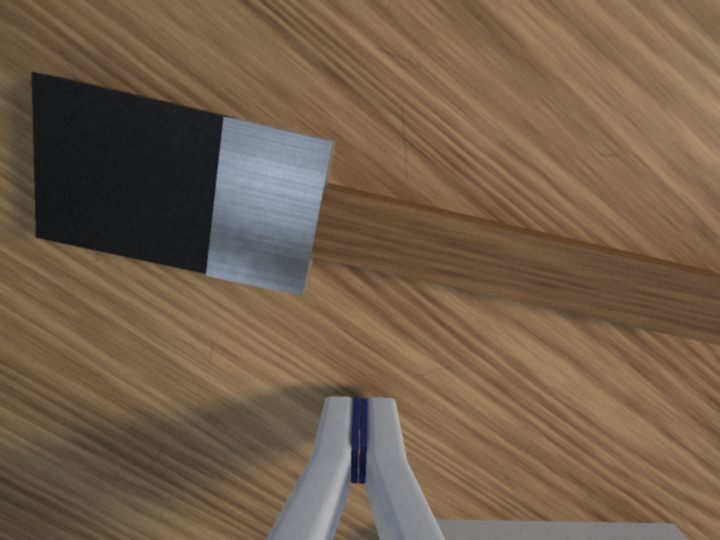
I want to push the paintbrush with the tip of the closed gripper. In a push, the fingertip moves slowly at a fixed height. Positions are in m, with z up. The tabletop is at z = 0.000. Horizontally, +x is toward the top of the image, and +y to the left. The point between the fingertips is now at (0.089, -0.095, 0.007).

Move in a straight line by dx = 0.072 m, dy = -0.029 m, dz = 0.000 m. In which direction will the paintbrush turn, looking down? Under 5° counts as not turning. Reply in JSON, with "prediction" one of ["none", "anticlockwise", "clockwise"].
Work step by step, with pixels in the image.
The push goes from (359, 416) to (471, 185).
In the image, it goes mostly up.
The center of mass is at (343, 224).
The push's line passes right of the center of mass.
Pushing up, right of the center of mass, turns it counterclockwise.
Answer: {"prediction": "anticlockwise"}

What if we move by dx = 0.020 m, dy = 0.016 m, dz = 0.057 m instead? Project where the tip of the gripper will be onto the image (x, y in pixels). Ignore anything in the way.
(256, 538)
